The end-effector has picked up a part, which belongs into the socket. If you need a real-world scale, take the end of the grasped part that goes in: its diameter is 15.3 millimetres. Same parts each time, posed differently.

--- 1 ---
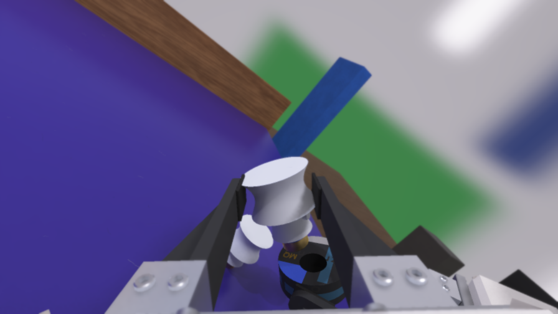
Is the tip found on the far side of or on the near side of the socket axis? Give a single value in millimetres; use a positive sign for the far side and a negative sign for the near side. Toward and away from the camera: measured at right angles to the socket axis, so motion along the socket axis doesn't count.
-0.9
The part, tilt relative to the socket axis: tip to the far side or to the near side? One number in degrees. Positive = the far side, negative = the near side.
-1
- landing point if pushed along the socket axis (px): (297, 263)
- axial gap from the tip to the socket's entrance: 14.1 mm

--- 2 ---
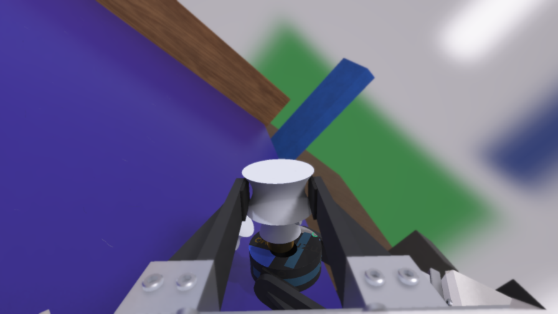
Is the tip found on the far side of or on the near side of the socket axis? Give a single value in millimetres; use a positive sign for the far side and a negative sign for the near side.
0.0
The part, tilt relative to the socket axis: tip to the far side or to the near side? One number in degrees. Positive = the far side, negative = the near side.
0
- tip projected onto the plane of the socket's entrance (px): (280, 248)
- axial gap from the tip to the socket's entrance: 2.4 mm

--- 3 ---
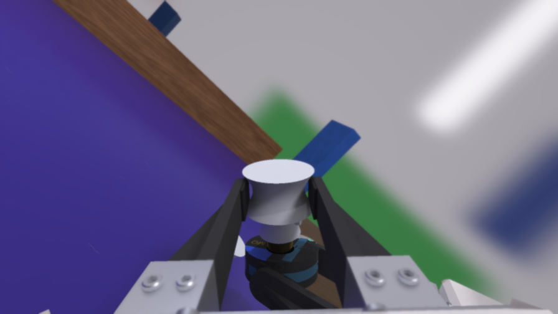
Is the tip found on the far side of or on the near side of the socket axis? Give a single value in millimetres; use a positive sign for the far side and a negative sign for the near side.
0.0
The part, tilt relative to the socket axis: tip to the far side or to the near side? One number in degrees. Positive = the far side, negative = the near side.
13
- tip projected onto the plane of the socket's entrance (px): (279, 248)
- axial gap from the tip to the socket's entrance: 1.8 mm

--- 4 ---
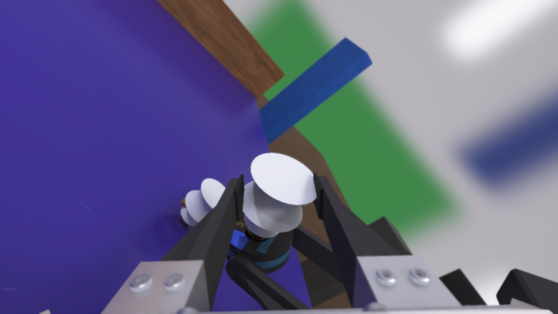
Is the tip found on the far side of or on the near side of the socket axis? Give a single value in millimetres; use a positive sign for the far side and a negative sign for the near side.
0.1
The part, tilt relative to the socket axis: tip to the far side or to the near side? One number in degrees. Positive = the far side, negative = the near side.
13
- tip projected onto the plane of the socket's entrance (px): (258, 232)
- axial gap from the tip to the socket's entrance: 2.5 mm

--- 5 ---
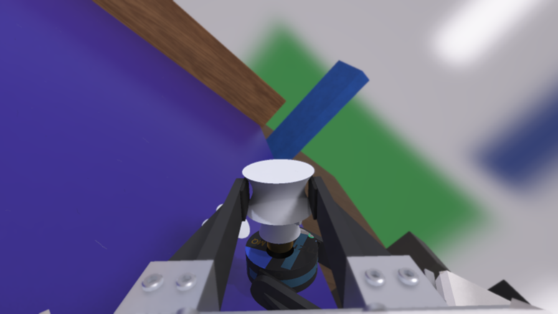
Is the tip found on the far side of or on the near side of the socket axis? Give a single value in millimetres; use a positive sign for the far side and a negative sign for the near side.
-0.2
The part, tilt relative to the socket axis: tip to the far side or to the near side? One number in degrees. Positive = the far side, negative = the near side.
0
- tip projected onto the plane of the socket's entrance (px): (280, 249)
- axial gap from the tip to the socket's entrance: 3.2 mm

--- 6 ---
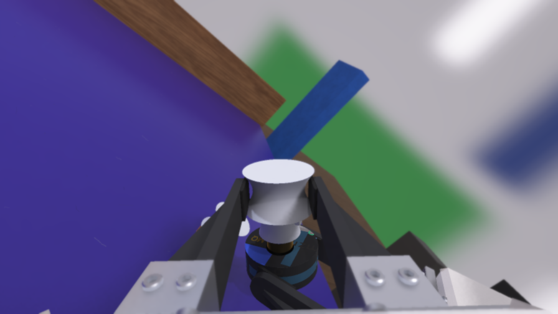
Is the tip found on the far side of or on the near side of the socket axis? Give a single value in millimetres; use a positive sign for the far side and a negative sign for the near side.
0.0
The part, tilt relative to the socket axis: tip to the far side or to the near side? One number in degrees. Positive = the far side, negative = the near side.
0
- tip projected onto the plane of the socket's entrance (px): (280, 246)
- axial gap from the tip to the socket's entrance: 1.0 mm

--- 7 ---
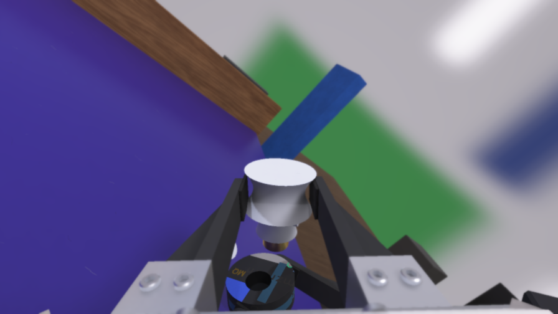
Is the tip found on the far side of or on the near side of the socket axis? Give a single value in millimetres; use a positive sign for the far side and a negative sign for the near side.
-1.2
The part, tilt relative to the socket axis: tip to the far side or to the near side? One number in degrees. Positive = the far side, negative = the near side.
3
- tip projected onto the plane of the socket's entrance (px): (276, 280)
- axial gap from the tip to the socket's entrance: 27.0 mm

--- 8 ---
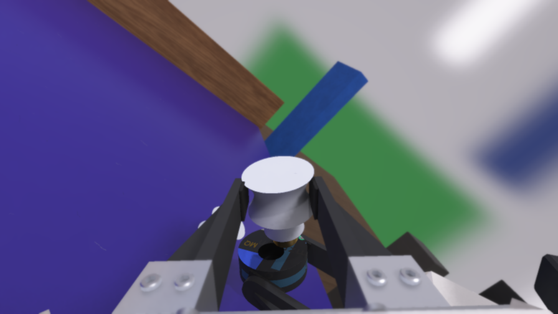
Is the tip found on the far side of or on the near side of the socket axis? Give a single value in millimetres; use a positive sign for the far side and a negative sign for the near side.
0.1
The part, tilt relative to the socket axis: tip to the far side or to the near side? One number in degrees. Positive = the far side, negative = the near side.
10
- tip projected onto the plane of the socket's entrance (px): (285, 250)
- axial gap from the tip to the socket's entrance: 8.6 mm
